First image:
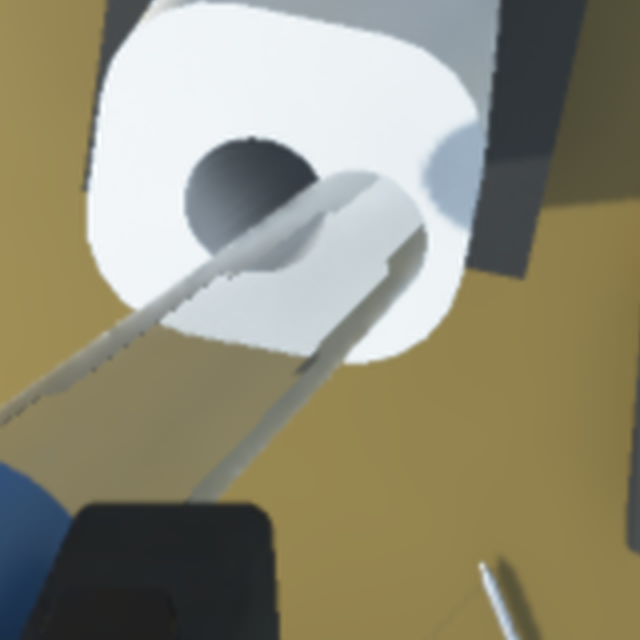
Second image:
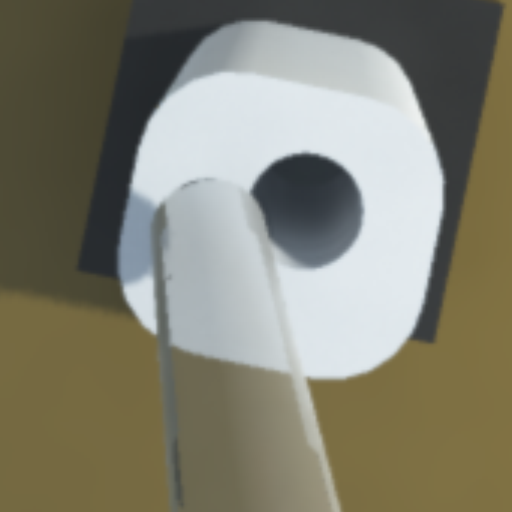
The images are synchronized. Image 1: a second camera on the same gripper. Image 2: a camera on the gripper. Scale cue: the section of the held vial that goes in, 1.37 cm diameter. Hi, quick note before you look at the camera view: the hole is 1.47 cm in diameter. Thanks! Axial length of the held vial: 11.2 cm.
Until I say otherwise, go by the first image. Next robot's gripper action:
Swing the held vial's rear end 10° right and 6° away from the camera, pivoting on its leading end. Move the held vial 10.9 mm left and 3.9 mm away from the camera. Then slide it straight in.
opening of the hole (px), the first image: (255, 205)
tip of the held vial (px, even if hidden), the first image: (361, 237)
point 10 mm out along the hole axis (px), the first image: (242, 239)
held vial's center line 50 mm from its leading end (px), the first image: (213, 368)
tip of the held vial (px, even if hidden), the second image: (207, 230)
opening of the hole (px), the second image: (305, 211)
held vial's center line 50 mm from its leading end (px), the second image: (243, 447)
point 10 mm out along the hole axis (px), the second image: (304, 230)
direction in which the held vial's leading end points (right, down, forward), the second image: [-0.14, -0.15, 0.98]
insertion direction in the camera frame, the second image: [-0.01, 0.00, 1.00]
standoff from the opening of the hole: 9.4 mm
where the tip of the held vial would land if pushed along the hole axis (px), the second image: (212, 212)
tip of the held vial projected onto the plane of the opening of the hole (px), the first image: (369, 205)
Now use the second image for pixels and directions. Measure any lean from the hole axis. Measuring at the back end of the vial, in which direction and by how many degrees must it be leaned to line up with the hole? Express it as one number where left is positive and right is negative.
+8°
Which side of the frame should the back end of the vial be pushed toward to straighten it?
Left
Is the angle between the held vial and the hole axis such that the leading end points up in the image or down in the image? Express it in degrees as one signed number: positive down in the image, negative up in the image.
-9
